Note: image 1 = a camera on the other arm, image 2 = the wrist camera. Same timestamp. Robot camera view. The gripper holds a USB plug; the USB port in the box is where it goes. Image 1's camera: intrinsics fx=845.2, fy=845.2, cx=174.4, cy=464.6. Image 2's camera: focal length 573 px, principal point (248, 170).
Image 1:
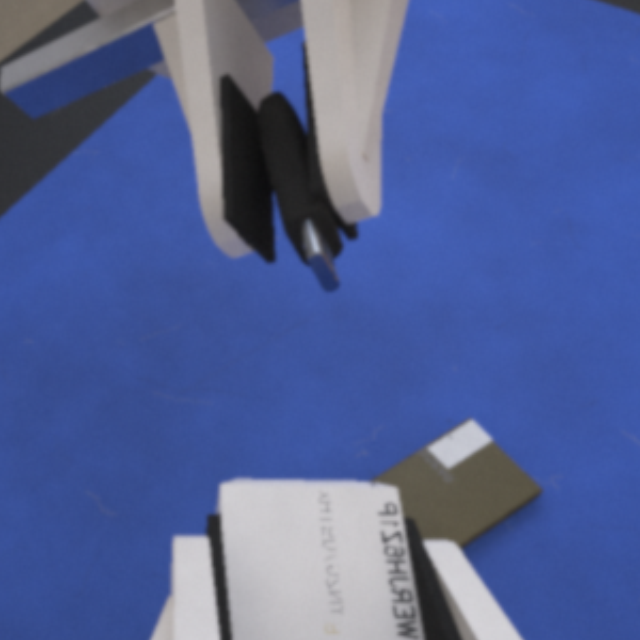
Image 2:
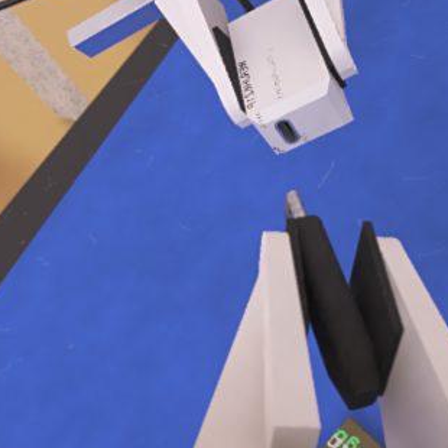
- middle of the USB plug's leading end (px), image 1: (324, 273)
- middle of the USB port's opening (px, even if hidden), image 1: (329, 505)
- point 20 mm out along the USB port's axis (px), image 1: (315, 387)
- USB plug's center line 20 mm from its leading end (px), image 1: (298, 183)
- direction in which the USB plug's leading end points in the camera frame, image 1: [0.10, 0.81, -0.58]
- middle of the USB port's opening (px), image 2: (287, 131)
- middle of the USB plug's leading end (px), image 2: (290, 203)
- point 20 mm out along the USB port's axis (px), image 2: (305, 196)
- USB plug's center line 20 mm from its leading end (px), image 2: (324, 292)
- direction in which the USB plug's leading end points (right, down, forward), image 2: [-0.24, -0.73, 0.64]
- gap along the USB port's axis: 30 mm
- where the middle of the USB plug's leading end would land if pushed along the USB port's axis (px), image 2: (264, 99)
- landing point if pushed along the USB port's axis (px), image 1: (349, 448)
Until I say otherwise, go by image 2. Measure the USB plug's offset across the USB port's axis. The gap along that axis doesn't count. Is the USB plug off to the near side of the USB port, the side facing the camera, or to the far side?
near
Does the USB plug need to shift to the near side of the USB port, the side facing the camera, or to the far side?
far
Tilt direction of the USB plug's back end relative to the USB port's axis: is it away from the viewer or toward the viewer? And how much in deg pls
0°
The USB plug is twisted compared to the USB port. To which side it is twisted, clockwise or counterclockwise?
Clockwise
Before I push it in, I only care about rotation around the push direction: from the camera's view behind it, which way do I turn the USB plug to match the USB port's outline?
Counterclockwise
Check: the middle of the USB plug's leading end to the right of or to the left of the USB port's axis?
left
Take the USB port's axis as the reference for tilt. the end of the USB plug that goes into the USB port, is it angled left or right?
left
